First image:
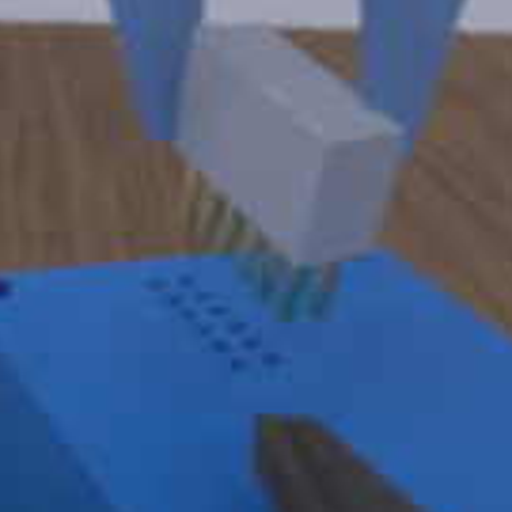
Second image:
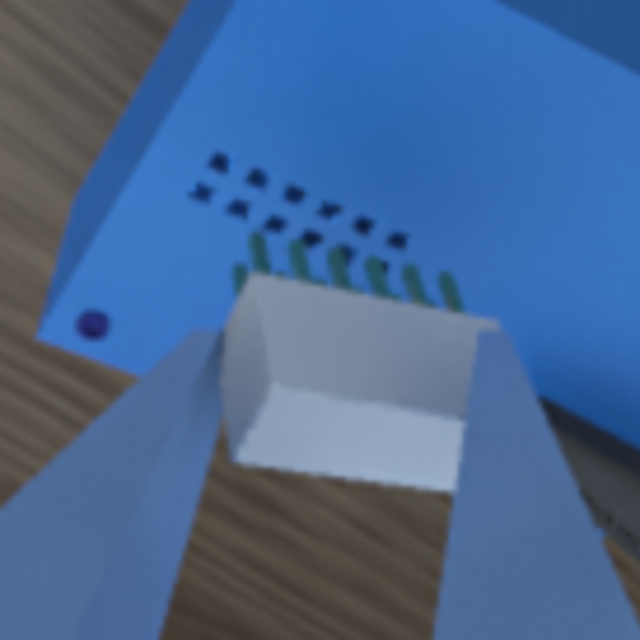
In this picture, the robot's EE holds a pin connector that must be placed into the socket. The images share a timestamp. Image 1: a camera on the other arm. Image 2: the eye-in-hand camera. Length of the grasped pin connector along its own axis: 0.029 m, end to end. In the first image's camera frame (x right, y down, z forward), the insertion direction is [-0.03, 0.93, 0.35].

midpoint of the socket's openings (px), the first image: (211, 319)
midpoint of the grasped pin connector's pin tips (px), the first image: (249, 264)
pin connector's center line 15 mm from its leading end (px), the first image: (271, 171)
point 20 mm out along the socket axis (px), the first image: (225, 189)
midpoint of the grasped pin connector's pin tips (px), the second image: (344, 272)
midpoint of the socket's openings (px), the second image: (302, 218)
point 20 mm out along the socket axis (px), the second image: (298, 315)
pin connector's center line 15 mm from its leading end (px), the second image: (366, 356)
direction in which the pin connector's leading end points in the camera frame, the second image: [-0.29, -0.54, 0.79]
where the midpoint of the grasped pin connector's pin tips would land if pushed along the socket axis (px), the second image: (344, 222)
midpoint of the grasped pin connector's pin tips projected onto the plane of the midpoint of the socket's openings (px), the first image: (241, 334)
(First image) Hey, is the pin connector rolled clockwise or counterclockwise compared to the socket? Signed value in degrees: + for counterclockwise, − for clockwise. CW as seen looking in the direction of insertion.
+6
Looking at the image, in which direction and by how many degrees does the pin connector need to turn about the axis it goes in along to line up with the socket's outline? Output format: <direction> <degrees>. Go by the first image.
clockwise 6
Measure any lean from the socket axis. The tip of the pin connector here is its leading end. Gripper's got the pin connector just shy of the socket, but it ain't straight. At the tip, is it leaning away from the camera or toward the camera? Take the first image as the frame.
Away
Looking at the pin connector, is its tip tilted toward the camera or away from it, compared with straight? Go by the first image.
away
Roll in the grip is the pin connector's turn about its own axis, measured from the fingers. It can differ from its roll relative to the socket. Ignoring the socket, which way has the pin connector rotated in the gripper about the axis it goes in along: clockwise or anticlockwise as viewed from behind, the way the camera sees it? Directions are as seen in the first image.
clockwise
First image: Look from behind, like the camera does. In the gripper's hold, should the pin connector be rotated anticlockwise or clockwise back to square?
It should be rotated anticlockwise by 29 degrees.
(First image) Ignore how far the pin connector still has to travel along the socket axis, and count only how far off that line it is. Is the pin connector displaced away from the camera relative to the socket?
No
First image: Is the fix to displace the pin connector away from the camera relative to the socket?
Yes
